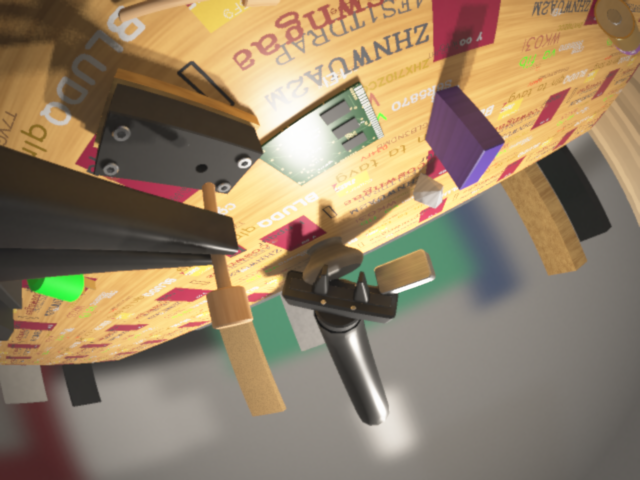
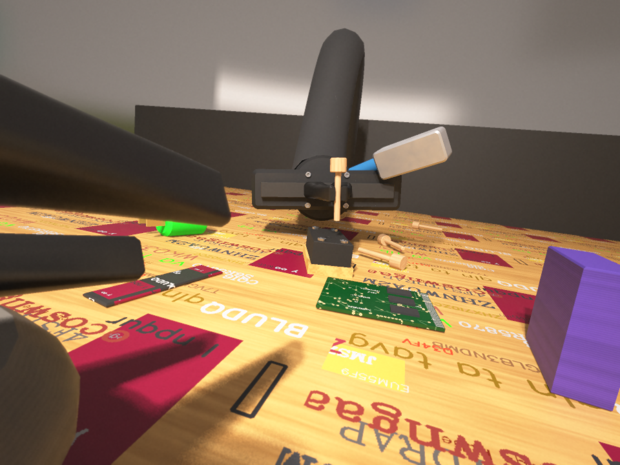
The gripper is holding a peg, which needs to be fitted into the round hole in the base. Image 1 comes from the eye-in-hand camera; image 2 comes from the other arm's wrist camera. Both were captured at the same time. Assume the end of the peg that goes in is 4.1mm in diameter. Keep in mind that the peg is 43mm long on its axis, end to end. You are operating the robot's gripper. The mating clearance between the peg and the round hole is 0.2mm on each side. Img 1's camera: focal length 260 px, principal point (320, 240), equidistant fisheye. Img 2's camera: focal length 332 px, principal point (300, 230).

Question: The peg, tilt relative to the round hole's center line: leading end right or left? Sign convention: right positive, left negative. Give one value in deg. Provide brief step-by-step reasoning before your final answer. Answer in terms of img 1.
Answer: Leading end at (208, 185)
30 mm back along its center line: (222, 279)
If it were straight, that would be at (229, 275)
The difference has a component of 7.9 px left
At about 3.69 px/mm, that's 7.9 / 3.69 = 2.1 mm
Its rear end leans asin(2.1 / 30) = 4° that way, so its leading end points right
Answer: 4

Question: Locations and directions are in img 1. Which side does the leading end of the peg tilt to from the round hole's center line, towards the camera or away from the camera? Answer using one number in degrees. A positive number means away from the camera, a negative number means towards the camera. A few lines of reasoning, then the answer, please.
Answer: Leading end at (208, 185)
30 mm back along its center line: (222, 279)
If it were straight, that would be at (229, 275)
The difference has a component of 2.5 px away from the camera
At about 1.12 px/mm, that's 2.5 / 1.12 = 2.2 mm
Its rear end leans asin(2.2 / 30) = 4° that way, so its leading end points towards the camera
Answer: -4

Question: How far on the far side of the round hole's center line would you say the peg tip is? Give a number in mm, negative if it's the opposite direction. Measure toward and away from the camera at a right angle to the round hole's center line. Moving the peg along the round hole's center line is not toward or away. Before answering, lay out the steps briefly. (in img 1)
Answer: Img 1: leading end at (208, 185), round hole at (201, 168)
Img 2: leading end at (336, 221), round hole at (328, 237)
Let g be the gap along the axis, d the offset away from img 1's camera, and s the offset to the right in img 1
s ≈ 1.2 mm
In img 1 it looks 5.5 mm out along the axis: 0.75 g + 0.66 d - 0.01 s = 5.5
In img 2 it looks 11.7 mm out along the axis: 0.98 g - 0.12 d - 0.13 s = 11.7
Solving: g = 11.5 mm, d = -4.7 mm
Answer: -4.7
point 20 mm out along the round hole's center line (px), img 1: (210, 216)
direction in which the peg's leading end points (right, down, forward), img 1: [-0.28, -0.92, 0.27]
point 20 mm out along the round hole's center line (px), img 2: (332, 208)
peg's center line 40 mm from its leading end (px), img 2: (338, 162)
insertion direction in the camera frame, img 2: [-0.11, 0.98, 0.17]
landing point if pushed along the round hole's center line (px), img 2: (334, 237)
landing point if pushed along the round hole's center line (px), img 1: (203, 158)

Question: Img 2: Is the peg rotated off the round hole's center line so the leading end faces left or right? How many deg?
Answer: right, 6 degrees

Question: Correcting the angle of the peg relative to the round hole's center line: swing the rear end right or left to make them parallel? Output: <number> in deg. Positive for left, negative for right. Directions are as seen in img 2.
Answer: -6
